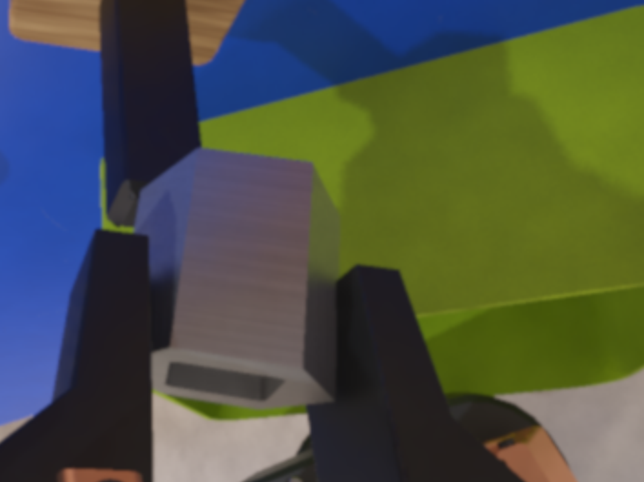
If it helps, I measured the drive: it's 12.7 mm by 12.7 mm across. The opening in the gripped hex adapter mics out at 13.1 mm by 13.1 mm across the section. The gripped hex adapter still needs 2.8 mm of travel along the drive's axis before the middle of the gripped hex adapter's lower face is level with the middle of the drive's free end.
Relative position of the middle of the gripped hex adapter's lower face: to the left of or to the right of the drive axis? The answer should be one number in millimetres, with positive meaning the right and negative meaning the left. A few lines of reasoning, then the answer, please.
Leading end at (239, 201), drive at (155, 216)
Gap along the axis ≈ 2.8 mm
Pushed straight on, it lands at (237, 183)
Its miss has a component of 84.6 px to the right
Scale that way ≈ 6.96 px/mm
Offset = 84.6 / 6.96 = 12.2 mm
Answer: 12.2

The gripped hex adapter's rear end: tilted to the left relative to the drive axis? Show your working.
Leading end at (239, 201)
20 mm back along its center line: (225, 341)
If it were straight, that would be at (258, 344)
The difference has a component of 33.2 px to the left
At about 8.2 px/mm, that's 33.2 / 8.2 = 4.0 mm
Its rear end leans asin(4.0 / 20) = 12° that way, so its leading end points to the right
Answer: Yes

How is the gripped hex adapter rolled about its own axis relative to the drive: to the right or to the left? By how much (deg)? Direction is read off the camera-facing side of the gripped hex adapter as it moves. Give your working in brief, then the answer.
Across its leading end, its midline runs from (147, 189) to (334, 214)
Matched to the drive, that would run from (151, 177) to (323, 225)
So it's rolled about 15° to the left
Answer: 15 degrees left

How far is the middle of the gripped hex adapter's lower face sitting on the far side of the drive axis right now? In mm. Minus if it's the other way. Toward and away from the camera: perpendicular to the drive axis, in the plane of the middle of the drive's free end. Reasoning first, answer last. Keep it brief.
Leading end at (239, 201), drive at (155, 216)
Gap along the axis ≈ 2.8 mm
Pushed straight on, it lands at (237, 183)
Its miss has a component of 22.9 px nearer to the camera
Scale that way ≈ 3.27 px/mm
Offset = 22.9 / 3.27 = 7.0 mm
Answer: -7.0

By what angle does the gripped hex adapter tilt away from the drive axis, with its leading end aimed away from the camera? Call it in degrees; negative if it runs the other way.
2
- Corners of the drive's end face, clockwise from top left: (130, 196), (200, 202), (176, 233), (113, 228)
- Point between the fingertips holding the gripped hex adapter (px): (229, 282)
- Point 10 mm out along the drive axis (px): (159, 277)
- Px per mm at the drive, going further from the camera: 3.0
